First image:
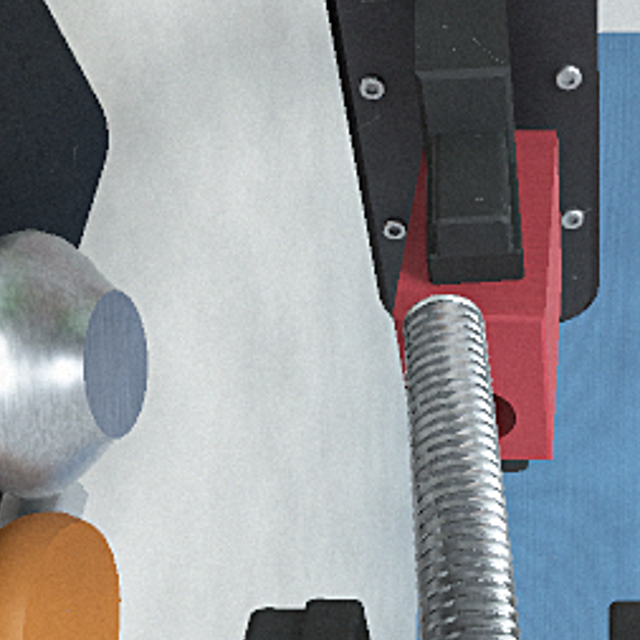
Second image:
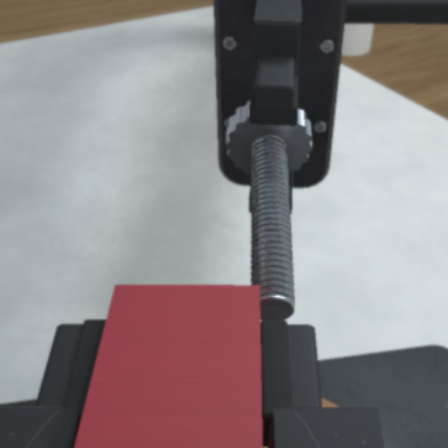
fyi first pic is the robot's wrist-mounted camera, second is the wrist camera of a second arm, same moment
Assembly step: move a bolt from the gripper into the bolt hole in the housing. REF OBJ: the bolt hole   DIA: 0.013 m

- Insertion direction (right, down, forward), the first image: [0.00, -0.73, 0.69]
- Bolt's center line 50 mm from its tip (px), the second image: [269, 177]
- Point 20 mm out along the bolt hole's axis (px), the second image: [176, 263]
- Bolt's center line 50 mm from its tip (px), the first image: [468, 613]
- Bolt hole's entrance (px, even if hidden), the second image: [168, 317]
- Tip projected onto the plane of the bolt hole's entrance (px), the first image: [446, 299]
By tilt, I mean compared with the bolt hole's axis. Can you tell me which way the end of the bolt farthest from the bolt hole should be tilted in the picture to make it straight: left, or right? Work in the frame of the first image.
Left
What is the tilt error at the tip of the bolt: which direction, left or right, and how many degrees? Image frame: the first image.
Left, 9°
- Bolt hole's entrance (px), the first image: [476, 416]
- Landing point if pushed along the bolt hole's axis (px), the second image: [273, 324]
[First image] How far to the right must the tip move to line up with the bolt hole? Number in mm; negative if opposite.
6.9
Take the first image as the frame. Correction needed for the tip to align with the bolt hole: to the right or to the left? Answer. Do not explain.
Right
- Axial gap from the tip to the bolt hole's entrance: 4.6 mm
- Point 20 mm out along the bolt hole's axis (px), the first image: [466, 515]
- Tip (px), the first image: [443, 321]
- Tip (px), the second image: [272, 310]
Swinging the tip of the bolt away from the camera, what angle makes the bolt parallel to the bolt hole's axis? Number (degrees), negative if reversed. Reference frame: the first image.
-2
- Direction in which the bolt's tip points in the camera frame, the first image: [-0.16, -0.72, 0.68]
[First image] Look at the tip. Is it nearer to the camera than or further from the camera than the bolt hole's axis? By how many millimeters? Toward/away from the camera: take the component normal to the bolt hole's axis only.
Nearer, 25.6 mm
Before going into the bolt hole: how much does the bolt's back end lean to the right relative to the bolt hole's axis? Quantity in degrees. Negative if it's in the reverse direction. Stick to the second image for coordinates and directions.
0
